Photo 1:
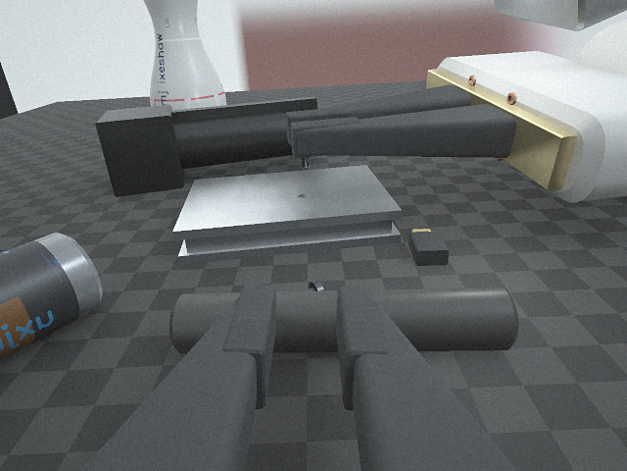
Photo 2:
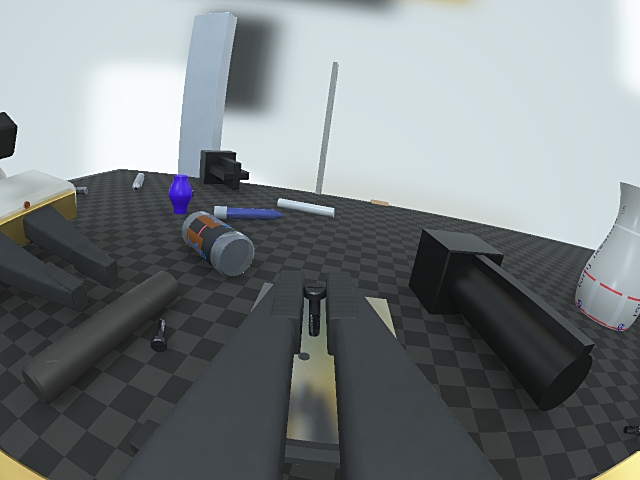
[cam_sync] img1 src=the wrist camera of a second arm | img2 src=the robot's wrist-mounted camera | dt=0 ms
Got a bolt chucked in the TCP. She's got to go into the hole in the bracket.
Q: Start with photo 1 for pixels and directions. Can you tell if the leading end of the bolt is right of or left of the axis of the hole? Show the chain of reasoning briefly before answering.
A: Lower end at (305, 166), hole at (302, 196)
Gap along the axis ≈ 13.2 mm
Pushed straight in, it lands at (307, 193)
Its miss has a component of 4.8 px right
Scale that way ≈ 2.15 px/mm
Offset = 4.8 / 2.15 = 2.2 mm
So: Right
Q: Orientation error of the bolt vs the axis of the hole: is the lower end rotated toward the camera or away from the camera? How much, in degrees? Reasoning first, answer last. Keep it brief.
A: If it were straight, the bolt would be seen about 73° from end-on
It's seen about 67° from end-on
Its tail end leans 73 - 67 = 6° toward the camera, so its lower end points away from the camera
So: Away, 6 degrees
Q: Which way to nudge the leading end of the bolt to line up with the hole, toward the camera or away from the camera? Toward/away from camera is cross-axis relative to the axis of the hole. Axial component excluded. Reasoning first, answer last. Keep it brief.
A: Photo 1: lower end at (305, 166), hole at (302, 196)
Photo 2: lower end at (314, 333), hole at (303, 356)
Let g be the gap along the axis, d the offset away from photo 1's camera, and s the offset to the right in photo 1
s ≈ 2.2 mm
In photo 1 it looks 13.3 mm out along the axis: 0.94 g + 0.35 d = 13.3
In photo 2 it looks 2.5 mm across the axis (right is positive): 1.0 d - 0.08 s = 2.5
Solving: g = 13.2 mm, d = 2.7 mm
So: Toward
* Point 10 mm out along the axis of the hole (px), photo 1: (301, 175)
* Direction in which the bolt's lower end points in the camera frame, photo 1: [0.04, 0.84, 0.54]
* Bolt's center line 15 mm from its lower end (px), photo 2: (314, 297)
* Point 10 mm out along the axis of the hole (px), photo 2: (306, 336)
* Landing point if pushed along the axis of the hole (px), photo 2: (310, 361)
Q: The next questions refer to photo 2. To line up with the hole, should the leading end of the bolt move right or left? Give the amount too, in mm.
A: Left, 2.5 mm
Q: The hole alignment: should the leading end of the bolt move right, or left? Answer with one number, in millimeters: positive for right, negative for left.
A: -2.5
